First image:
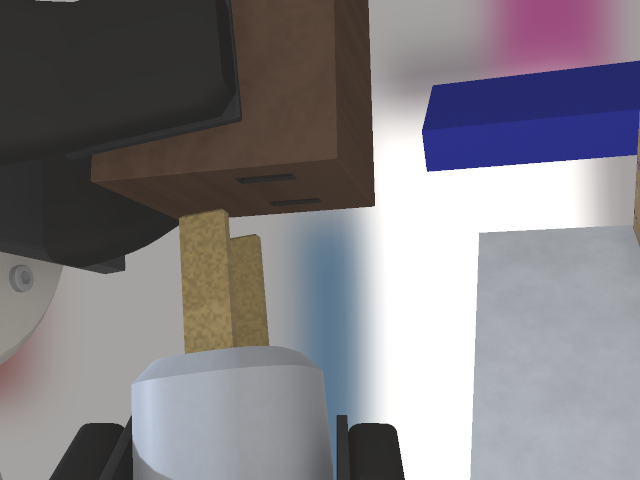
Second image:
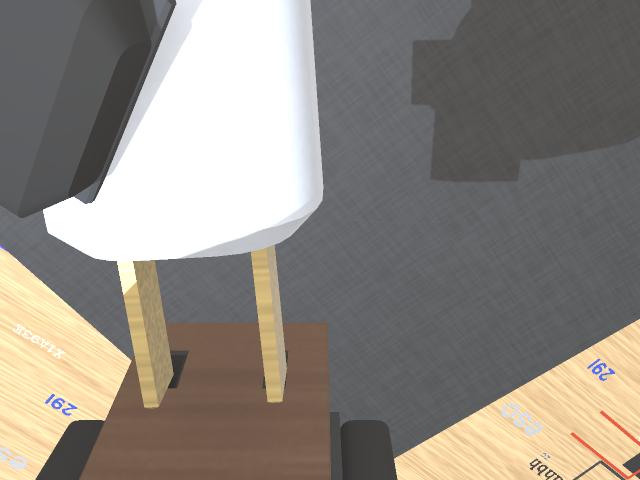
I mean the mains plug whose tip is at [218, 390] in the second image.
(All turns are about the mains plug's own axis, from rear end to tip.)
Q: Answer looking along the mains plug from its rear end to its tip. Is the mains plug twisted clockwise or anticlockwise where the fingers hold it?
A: anticlockwise

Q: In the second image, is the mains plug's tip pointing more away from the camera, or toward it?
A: away
